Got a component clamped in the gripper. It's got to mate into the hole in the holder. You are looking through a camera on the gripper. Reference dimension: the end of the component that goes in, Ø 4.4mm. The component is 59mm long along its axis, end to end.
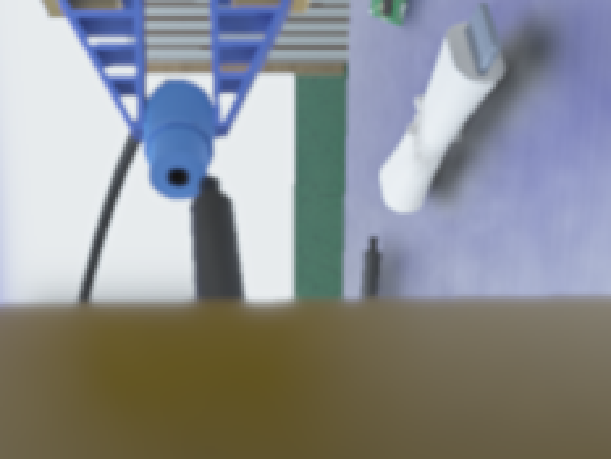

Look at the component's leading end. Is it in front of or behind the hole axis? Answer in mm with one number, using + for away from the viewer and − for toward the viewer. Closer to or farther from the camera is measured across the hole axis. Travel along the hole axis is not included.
0
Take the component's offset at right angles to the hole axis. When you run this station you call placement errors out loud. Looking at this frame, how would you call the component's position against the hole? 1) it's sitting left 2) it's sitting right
2
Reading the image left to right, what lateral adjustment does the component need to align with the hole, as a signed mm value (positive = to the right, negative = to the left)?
-6 mm
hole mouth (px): (178, 177)
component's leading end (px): (209, 183)
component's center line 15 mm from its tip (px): (214, 236)
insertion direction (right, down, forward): [-0.04, -0.77, 0.64]
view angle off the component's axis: 38°
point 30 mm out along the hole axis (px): (175, 293)
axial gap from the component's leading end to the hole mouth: 2 mm
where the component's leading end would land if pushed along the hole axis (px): (209, 178)
